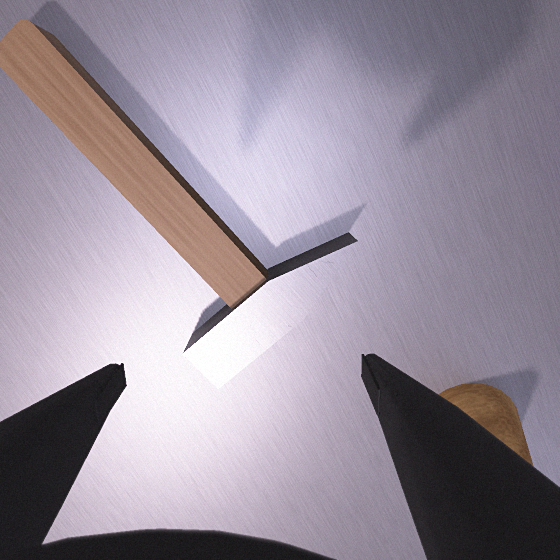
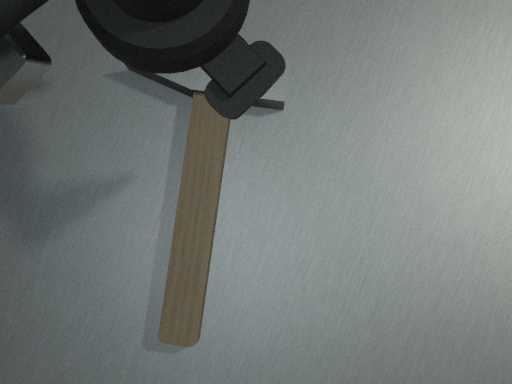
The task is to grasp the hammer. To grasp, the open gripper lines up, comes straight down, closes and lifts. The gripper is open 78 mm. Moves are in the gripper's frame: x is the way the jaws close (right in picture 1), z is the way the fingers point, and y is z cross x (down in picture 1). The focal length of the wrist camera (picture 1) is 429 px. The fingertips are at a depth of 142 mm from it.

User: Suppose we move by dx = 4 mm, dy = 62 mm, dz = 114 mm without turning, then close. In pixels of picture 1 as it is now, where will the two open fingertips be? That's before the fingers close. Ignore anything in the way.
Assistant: (204, 375) and (329, 371)

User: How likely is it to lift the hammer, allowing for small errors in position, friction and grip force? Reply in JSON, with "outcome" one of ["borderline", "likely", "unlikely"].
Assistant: {"outcome": "unlikely"}

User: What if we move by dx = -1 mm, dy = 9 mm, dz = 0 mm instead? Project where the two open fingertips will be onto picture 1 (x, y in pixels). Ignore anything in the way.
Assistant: (126, 399) and (358, 390)

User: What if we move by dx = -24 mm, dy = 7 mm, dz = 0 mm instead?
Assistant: (56, 396) and (289, 388)

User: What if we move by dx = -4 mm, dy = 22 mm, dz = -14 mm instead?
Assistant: (108, 459) and (356, 450)

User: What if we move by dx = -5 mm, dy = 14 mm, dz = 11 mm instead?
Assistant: (127, 396) and (341, 387)
